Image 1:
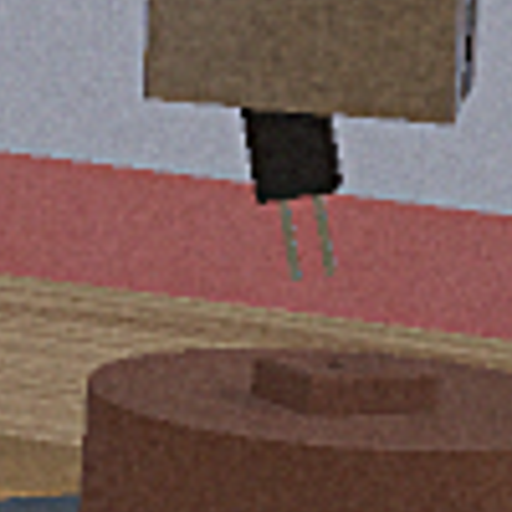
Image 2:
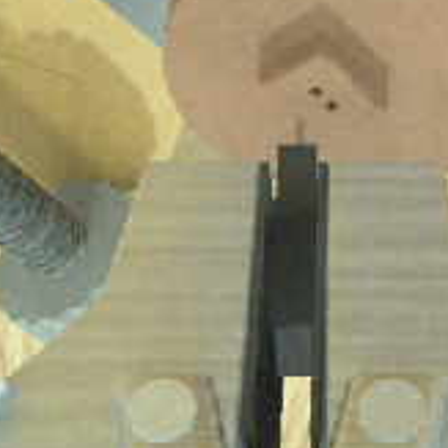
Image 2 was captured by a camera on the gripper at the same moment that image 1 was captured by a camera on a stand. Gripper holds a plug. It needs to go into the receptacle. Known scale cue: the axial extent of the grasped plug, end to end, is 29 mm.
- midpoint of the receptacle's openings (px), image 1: (346, 363)
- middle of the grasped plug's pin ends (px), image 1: (313, 277)
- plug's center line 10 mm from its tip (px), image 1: (291, 141)
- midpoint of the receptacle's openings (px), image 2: (323, 99)
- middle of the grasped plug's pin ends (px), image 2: (300, 130)
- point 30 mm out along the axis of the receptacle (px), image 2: (315, 359)
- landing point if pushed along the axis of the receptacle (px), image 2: (303, 81)
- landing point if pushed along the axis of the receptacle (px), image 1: (307, 364)

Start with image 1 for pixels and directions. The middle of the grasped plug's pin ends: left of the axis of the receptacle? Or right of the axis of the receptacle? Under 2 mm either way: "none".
left

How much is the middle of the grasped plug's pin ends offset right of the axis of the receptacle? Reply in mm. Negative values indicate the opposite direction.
-2.8

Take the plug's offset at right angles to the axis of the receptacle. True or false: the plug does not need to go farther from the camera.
False

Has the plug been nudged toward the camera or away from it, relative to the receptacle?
Toward it

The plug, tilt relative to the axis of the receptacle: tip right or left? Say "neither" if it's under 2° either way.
right

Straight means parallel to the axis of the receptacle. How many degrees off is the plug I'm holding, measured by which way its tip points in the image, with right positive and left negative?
13°

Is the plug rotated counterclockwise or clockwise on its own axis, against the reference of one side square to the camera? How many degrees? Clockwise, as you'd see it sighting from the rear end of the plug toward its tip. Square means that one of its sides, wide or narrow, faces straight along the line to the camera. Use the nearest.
Can't tell exactly from this view: probably between 28° clockwise and 25° counterclockwise. I'd look again from closer, or from another side.

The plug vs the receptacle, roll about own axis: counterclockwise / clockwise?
clockwise

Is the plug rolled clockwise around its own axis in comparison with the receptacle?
yes

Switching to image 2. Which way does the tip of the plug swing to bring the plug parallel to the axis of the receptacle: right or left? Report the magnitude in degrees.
right, 1°
